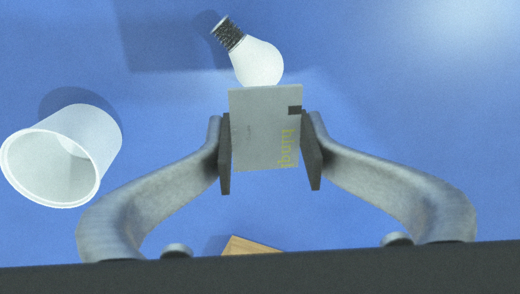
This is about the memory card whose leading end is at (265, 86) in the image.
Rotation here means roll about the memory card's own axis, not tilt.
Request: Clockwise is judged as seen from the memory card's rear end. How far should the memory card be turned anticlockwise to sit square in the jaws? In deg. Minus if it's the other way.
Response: 4
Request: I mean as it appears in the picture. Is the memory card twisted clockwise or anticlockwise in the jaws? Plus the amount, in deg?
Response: Anticlockwise, 4 deg
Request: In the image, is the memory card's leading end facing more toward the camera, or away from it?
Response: Toward
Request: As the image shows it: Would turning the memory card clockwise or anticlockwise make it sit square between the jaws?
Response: Clockwise
